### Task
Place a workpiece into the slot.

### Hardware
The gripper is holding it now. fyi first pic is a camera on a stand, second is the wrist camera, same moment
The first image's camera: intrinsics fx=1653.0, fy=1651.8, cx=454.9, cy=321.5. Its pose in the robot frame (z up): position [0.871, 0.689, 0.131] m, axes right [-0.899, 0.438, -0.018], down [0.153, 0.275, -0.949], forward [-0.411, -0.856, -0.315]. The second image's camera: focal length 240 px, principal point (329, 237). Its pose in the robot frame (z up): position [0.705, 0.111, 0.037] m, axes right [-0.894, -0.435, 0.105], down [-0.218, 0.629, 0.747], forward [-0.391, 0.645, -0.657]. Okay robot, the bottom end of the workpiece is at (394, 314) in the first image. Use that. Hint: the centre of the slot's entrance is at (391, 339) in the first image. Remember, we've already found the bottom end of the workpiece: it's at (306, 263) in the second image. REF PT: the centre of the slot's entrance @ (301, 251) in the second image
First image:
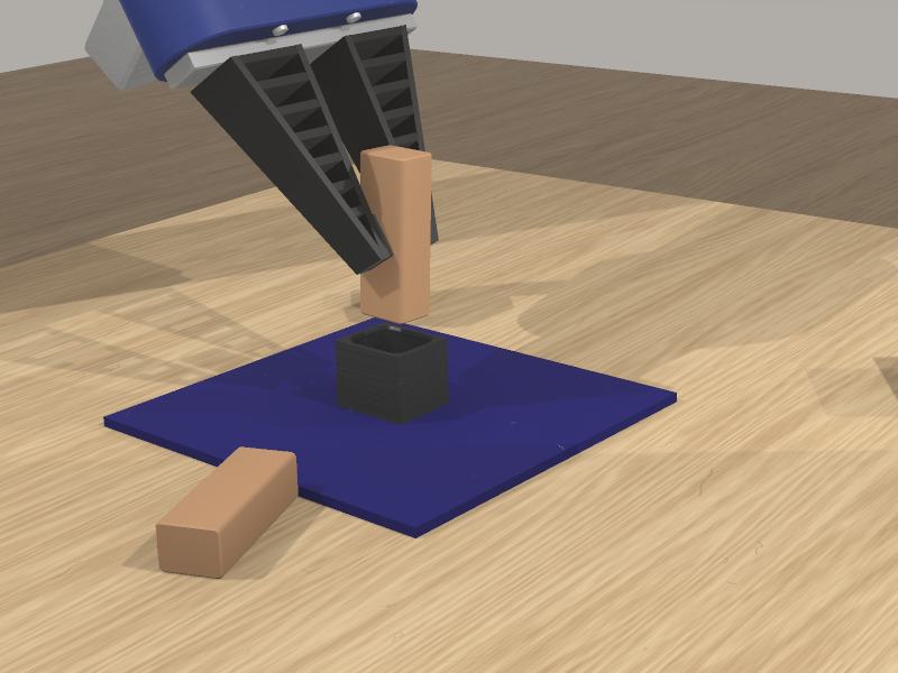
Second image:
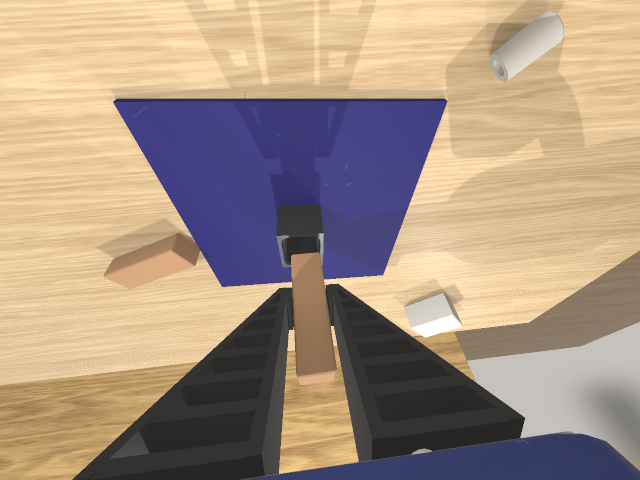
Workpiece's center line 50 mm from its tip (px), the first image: (395, 166)
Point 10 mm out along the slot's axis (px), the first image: (390, 310)
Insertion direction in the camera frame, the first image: [0.02, 0.95, 0.31]
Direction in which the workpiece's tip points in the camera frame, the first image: [-0.02, 0.95, 0.30]
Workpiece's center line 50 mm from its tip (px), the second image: (315, 364)
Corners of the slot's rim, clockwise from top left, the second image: (282, 239), (318, 237), (318, 262), (286, 264)
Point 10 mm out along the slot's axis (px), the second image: (302, 266)
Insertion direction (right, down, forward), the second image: [-0.11, -0.75, 0.66]
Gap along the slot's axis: 8 mm
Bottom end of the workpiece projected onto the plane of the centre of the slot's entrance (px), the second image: (305, 251)
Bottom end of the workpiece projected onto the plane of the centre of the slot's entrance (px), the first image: (395, 337)

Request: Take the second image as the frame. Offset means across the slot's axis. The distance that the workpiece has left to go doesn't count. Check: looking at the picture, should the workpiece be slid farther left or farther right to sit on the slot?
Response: Farther left

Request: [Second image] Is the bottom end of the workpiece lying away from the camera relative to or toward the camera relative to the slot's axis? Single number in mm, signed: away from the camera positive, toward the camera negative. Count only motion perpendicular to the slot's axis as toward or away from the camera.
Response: 0

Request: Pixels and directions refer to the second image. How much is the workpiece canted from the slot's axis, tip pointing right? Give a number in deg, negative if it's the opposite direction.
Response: -2

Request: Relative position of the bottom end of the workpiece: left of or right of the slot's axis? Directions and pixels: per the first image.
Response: Right

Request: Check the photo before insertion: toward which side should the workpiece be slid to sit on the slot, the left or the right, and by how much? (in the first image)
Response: The left, 1 mm
